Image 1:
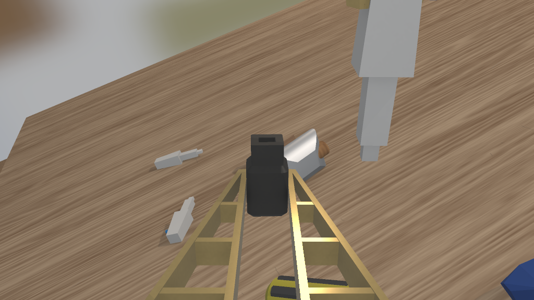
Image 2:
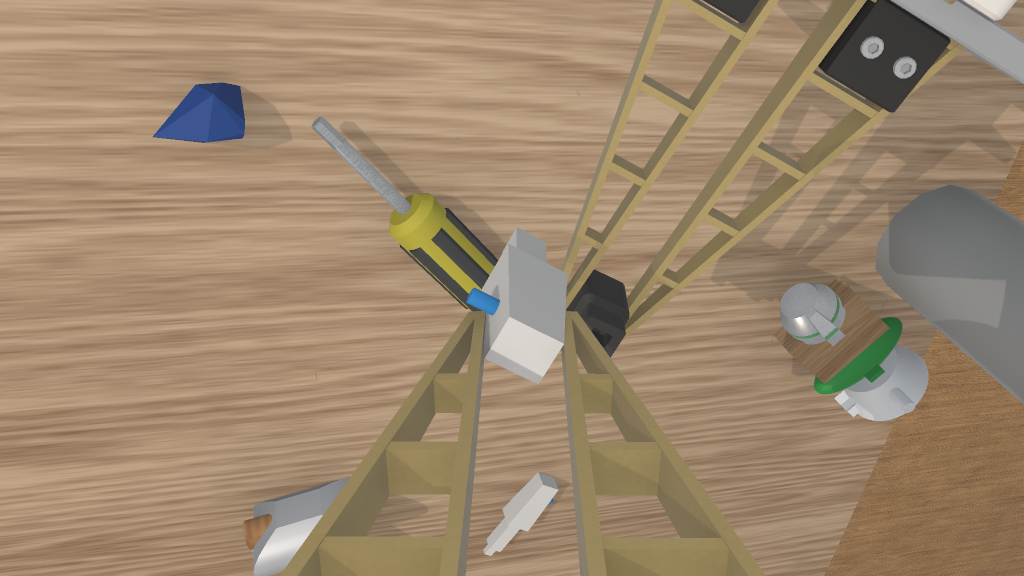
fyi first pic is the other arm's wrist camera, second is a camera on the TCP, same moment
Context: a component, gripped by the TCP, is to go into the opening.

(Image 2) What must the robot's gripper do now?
Tilt the component's tail end 2 degrees left and 4 degrees away from the camera, pivoting on its leading end. Twist it 2 degrees counterclockwise, as seen from its tail end. Move the component 16.1 mm right and 25.1 mm away from the camera. Then push it straight in.

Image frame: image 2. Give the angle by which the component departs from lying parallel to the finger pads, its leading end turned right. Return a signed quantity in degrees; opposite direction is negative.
0

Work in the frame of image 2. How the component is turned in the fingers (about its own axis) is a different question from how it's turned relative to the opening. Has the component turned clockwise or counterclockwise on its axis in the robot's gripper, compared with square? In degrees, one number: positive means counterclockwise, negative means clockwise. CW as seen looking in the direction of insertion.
-29
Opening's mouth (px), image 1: (267,139)
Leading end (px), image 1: (368,158)
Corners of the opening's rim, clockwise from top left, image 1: (258,137), (274,137), (275,141), (259,141)
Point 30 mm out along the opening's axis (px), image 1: (267,34)
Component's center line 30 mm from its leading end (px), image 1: (384,45)
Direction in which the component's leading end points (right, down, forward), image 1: [-0.01, 0.88, 0.48]
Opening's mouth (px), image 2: (599,338)
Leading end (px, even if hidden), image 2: (523,237)
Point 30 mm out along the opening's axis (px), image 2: (607,417)
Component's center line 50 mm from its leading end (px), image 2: (524,345)
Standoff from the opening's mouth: 0.3 mm
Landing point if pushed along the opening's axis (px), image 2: (523,237)
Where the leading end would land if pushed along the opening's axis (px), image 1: (368,159)

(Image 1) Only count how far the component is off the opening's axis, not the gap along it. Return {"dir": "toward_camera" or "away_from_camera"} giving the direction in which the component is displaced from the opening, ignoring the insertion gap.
{"dir": "toward_camera"}

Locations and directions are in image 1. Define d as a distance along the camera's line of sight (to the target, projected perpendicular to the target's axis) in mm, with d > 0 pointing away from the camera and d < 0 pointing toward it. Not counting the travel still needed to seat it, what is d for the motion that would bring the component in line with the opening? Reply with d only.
9.9

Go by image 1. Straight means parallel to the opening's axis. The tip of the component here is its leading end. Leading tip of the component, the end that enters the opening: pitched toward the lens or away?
Away

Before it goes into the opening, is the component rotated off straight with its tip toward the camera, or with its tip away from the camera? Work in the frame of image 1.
It's rotated with its tip away from the camera.

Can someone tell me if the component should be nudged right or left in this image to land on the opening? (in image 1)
It should be nudged left.

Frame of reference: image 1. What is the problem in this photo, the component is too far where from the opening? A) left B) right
B
